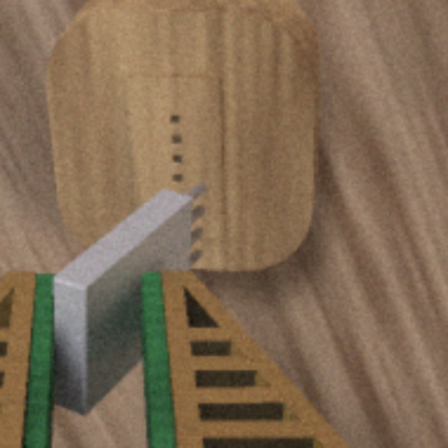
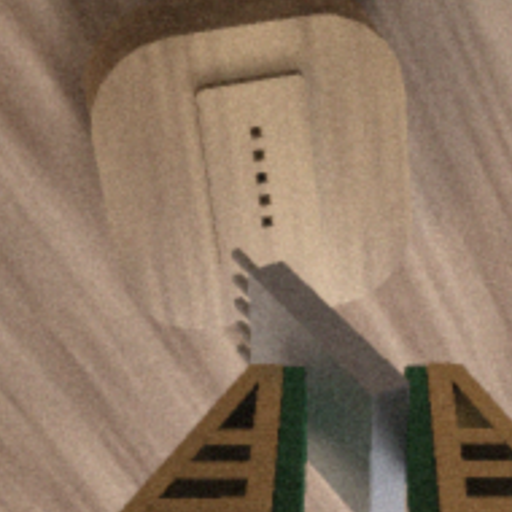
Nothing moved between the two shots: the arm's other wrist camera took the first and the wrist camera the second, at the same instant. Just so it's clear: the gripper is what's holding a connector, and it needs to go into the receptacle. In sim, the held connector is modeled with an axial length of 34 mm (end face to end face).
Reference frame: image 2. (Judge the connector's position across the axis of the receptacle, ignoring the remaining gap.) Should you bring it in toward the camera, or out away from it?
In toward the camera
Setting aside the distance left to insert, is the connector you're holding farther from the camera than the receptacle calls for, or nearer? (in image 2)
Farther
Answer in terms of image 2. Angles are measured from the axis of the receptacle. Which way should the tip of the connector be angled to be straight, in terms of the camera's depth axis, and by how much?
Away from the camera, 6°
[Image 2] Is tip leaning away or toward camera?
toward
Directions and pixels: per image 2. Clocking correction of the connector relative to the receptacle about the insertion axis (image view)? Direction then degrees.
CCW 4 deg
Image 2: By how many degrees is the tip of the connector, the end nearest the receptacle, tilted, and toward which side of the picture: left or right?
18° to the left
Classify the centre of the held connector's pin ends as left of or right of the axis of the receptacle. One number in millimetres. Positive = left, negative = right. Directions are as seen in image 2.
8
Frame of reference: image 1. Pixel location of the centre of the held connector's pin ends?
(200, 231)
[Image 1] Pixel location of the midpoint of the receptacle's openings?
(176, 159)
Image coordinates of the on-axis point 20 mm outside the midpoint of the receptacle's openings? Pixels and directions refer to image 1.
(154, 221)
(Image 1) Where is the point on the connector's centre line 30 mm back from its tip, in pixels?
(86, 332)
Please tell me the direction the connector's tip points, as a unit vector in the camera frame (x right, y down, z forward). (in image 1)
[0.53, -0.40, 0.75]
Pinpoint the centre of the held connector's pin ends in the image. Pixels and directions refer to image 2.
(238, 301)
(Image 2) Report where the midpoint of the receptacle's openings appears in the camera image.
(262, 177)
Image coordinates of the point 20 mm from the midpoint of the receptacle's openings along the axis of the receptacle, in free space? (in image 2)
(288, 249)
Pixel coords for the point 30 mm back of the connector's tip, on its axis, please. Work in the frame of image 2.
(369, 438)
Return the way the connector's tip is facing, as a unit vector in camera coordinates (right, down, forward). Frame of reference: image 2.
[-0.53, -0.48, 0.70]
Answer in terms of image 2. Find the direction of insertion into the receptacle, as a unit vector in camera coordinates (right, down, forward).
[-0.22, -0.52, 0.82]
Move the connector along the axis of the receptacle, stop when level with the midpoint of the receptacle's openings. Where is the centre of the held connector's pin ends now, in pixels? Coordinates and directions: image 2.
(209, 201)
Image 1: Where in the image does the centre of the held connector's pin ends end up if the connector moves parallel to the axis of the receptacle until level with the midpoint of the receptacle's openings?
(223, 148)
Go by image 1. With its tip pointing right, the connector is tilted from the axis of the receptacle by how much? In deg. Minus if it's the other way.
19
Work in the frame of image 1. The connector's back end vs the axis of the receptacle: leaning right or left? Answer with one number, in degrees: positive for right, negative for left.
-19
